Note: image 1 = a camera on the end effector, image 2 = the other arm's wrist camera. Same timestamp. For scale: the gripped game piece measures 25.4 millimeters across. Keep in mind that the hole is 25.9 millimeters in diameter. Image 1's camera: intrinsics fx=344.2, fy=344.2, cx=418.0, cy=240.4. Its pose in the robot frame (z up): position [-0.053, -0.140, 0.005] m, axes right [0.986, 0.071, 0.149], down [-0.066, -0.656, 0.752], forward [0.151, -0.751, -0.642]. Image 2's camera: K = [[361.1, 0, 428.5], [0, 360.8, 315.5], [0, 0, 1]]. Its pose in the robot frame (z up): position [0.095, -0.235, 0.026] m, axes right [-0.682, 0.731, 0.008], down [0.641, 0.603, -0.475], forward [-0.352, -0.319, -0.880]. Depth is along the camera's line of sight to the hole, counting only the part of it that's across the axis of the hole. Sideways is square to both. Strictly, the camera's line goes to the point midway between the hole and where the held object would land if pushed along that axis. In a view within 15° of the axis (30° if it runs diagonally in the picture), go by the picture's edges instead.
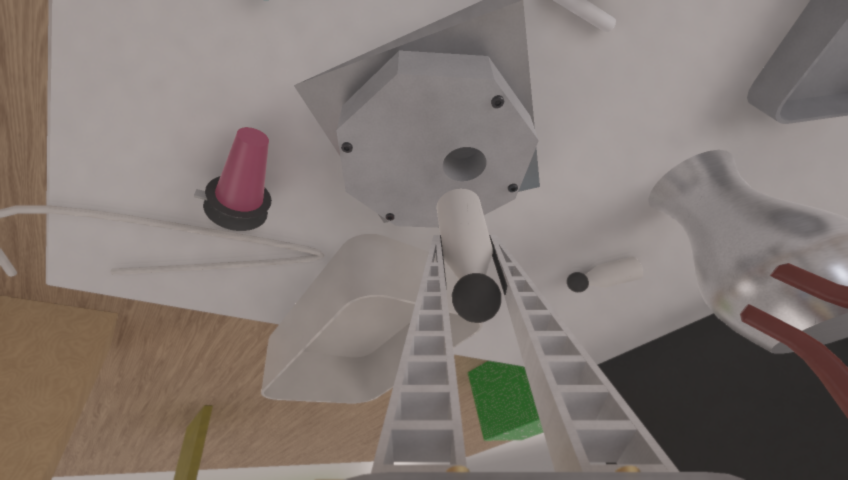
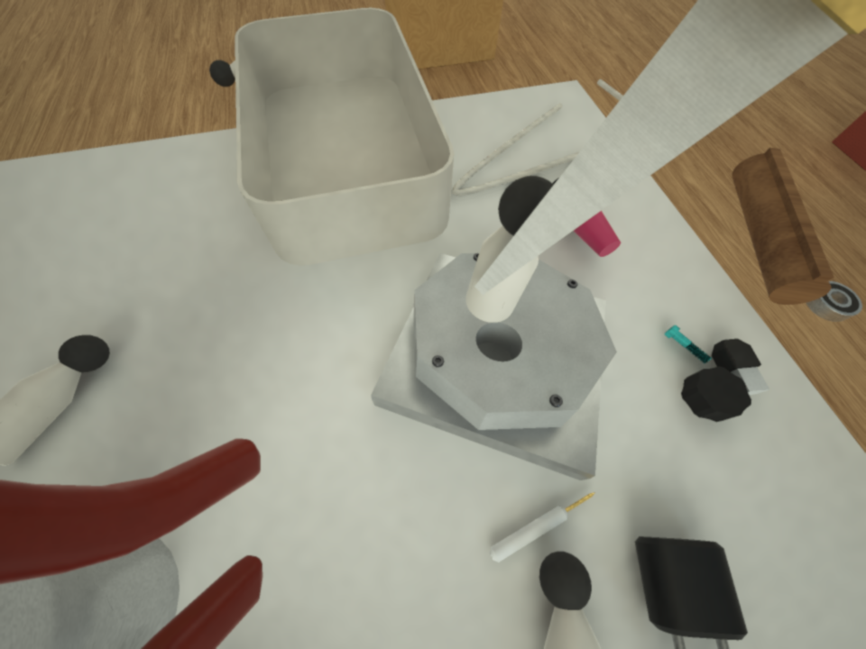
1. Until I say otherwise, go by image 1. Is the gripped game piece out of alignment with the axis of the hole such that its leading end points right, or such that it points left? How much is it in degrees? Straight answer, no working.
4° left
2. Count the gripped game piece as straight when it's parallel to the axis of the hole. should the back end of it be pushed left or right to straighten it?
left
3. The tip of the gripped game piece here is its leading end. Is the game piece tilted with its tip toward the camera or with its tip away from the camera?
It's tilted 4° with its tip away from the camera.
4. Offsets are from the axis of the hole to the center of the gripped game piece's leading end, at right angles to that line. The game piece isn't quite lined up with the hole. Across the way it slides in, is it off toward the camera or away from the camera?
away
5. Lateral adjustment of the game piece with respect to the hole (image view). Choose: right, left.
Right
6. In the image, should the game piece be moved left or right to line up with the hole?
Right
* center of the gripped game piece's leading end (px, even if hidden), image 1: [458, 205]
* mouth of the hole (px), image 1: [464, 164]
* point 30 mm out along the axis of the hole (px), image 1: [468, 201]
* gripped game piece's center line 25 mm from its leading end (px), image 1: [464, 236]
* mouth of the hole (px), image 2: [499, 341]
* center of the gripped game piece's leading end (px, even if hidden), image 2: [489, 302]
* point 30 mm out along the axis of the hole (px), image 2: [512, 307]
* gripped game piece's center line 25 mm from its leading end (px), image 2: [502, 272]
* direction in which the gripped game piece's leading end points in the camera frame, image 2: [-0.09, 0.52, 0.85]
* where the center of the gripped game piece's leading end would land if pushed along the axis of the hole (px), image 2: [482, 324]
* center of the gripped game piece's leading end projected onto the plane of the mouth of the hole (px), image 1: [455, 181]
